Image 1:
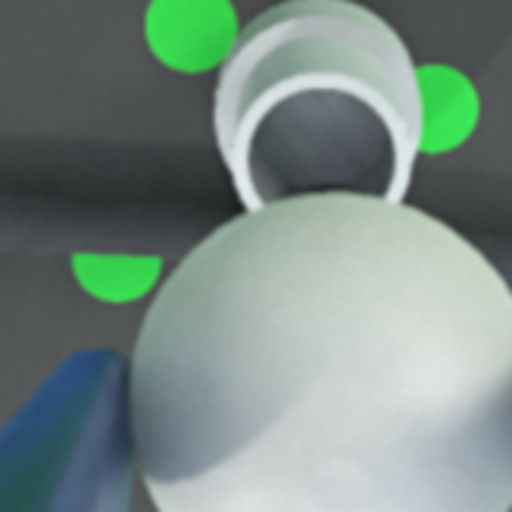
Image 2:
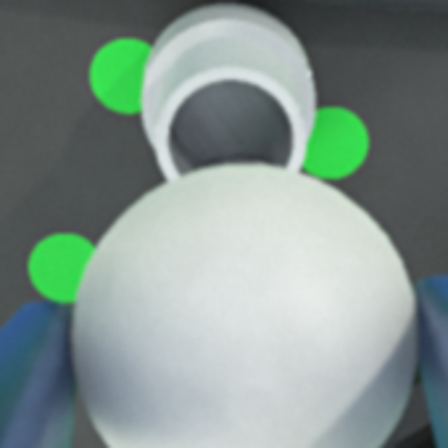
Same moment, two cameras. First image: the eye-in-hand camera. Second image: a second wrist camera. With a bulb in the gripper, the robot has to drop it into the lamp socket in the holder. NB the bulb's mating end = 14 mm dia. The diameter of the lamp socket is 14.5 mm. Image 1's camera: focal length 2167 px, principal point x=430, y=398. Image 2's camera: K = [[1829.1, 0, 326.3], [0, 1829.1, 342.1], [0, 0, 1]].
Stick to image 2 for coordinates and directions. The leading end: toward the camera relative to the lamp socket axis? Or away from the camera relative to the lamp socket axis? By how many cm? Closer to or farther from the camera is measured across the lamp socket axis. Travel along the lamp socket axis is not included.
Toward, 0.02 cm
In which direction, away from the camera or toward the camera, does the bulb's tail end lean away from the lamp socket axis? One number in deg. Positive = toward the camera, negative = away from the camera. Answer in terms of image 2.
0
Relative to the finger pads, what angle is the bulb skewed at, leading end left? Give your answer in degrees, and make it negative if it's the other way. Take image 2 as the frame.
0
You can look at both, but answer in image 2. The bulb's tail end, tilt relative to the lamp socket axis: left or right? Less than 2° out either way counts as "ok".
ok
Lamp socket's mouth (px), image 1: x=322, y=160
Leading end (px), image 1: x=328, y=256
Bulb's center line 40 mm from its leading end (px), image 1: x=337, y=449
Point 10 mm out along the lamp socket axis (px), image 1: x=324, y=191
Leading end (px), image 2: x=235, y=218
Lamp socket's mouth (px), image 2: x=231, y=140
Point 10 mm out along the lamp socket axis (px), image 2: x=232, y=167
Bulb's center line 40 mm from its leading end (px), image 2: x=249, y=379
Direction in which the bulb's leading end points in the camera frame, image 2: [-0.07, -0.39, 0.92]
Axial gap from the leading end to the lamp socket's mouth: 2.77 cm
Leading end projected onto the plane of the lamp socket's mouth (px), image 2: x=231, y=139
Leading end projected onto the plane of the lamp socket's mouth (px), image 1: x=321, y=162
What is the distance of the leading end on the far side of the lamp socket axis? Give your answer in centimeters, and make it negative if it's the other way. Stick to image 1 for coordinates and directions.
0.02
